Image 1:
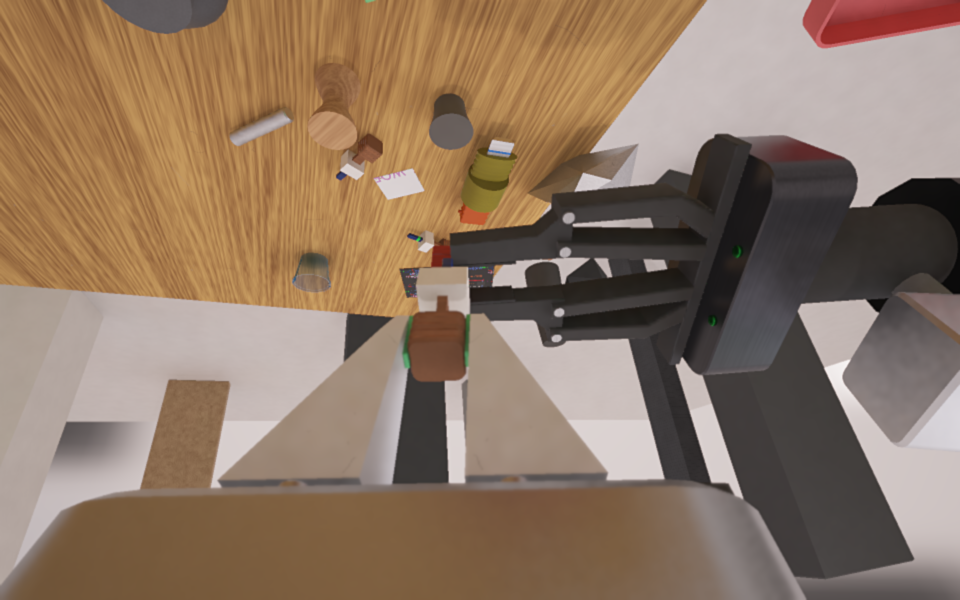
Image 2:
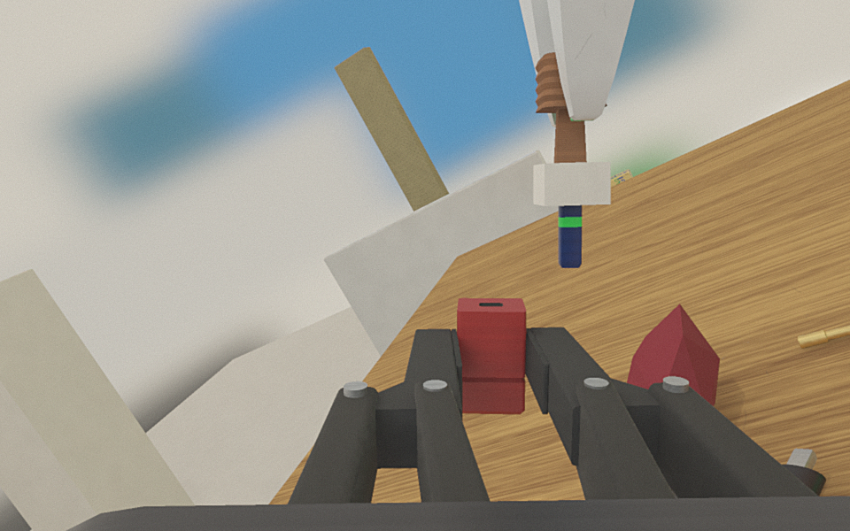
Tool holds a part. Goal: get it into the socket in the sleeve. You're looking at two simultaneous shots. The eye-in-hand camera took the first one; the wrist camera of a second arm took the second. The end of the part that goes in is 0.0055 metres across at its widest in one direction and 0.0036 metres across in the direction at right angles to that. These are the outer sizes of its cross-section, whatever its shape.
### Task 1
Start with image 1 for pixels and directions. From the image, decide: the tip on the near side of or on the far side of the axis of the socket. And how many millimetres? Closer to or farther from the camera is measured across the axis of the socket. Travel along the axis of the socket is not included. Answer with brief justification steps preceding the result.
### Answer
Image 1: tip at (448, 263), socket at (448, 293)
Image 2: tip at (569, 267), socket at (490, 304)
Let g be the gap along the axis, d the offset away from image 1's camera, and s the offset to the right in image 1
s ≈ -0.5 mm
In image 1 it looks -11.4 mm out along the axis: 0.55 g + 0.83 d = -11.4
In image 2 it looks 9.8 mm out along the axis: 0.97 g - 0.23 s = 9.8
Solving: g = 10.0 mm, d = -20.4 mm
Answer: 20.4 mm to the near side
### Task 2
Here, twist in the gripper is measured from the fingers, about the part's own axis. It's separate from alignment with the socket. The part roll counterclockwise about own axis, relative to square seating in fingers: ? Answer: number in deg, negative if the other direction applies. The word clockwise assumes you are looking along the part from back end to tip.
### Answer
0
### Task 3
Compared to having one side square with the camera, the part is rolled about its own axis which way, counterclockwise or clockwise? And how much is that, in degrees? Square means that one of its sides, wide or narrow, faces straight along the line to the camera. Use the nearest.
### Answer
9° counterclockwise
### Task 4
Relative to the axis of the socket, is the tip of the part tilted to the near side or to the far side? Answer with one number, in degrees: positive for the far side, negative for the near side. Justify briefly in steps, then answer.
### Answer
Tip at (448, 263)
50 mm back along its center line: (437, 356)
If it were straight, that would be at (445, 353)
The difference has a component of 2.6 px to the far side
At about 2.74 px/mm, that's 2.6 / 2.74 = 0.9 mm
Its back end leans asin(0.9 / 50) = 1° that way, so its tip points to the near side
Answer: -1
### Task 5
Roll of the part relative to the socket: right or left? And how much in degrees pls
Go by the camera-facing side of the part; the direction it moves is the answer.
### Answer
5° left
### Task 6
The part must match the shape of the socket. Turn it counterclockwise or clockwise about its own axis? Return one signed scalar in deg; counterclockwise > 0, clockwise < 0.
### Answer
-5
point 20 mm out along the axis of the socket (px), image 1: (448, 323)
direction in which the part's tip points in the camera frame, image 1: [-0.01, -0.58, 0.81]
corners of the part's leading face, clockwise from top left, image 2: (560, 266), (577, 266), (579, 267), (562, 268)
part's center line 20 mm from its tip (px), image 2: (570, 189)
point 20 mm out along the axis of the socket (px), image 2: (491, 228)
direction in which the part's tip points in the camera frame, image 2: [0.03, 0.99, 0.13]
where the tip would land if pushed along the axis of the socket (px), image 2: (569, 304)
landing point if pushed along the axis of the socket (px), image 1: (448, 250)
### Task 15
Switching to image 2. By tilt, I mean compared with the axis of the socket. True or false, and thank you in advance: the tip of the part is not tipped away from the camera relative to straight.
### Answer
True
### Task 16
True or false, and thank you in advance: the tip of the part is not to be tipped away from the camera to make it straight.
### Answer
False
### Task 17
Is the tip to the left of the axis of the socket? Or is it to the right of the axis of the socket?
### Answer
right
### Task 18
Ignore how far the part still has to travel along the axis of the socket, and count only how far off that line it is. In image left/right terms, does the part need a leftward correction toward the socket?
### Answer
Yes
